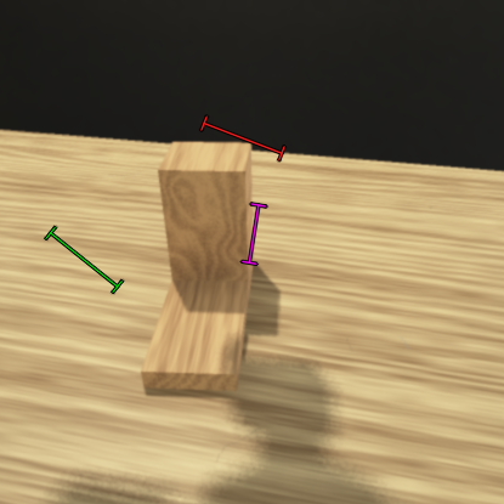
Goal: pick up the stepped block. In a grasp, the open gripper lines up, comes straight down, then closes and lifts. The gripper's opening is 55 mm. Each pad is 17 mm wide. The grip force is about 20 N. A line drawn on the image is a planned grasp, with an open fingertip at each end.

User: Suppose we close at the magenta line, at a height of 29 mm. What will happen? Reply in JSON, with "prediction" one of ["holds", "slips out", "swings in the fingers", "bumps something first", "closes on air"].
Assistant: {"prediction": "holds"}
